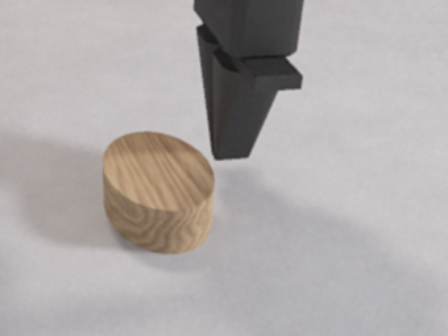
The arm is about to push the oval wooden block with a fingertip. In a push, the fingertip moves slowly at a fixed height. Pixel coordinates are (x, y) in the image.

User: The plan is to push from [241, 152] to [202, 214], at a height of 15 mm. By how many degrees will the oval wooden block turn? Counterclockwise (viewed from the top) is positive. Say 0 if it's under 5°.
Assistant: -25
